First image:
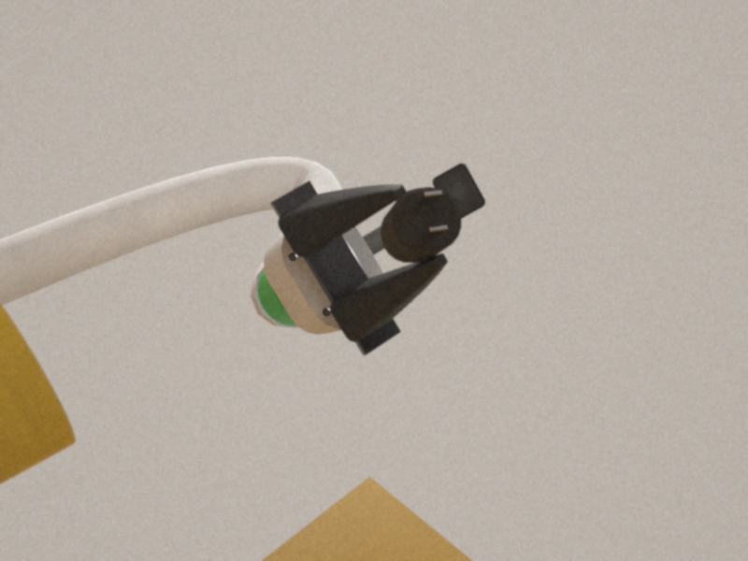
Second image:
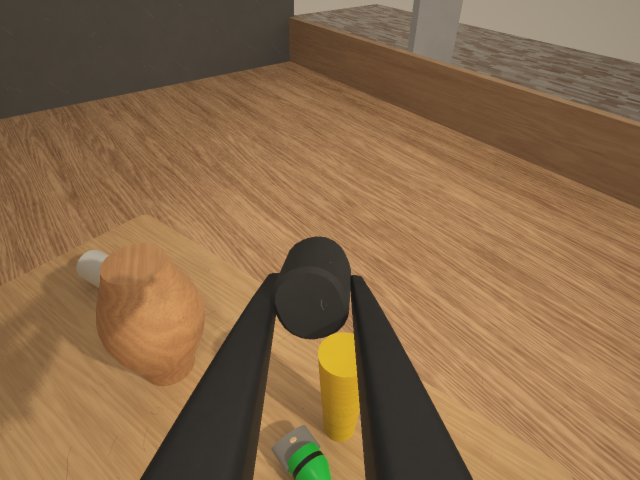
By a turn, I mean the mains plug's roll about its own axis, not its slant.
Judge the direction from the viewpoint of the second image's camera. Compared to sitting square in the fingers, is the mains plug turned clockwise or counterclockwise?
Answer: Counterclockwise
